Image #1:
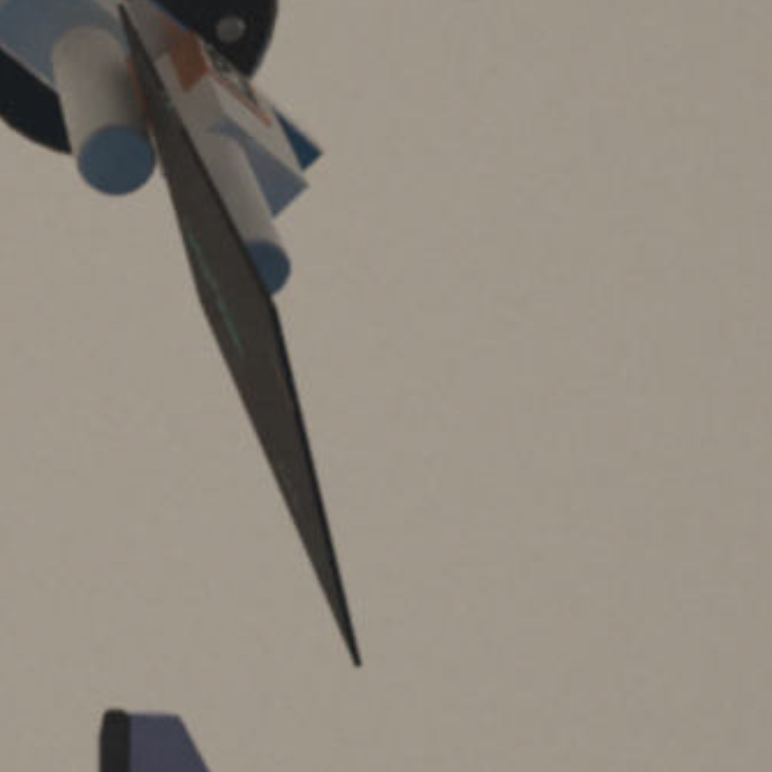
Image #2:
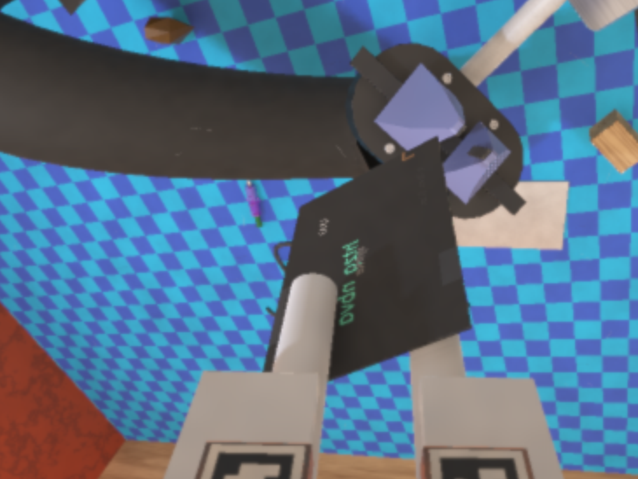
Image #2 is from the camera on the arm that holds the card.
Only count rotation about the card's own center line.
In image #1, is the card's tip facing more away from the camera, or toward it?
toward

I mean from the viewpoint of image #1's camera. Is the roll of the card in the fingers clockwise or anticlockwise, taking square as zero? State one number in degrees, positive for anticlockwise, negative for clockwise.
-31.5

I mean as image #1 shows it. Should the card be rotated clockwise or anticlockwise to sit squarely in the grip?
anticlockwise

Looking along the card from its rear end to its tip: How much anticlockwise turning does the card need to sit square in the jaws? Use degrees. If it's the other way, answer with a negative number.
-31.5
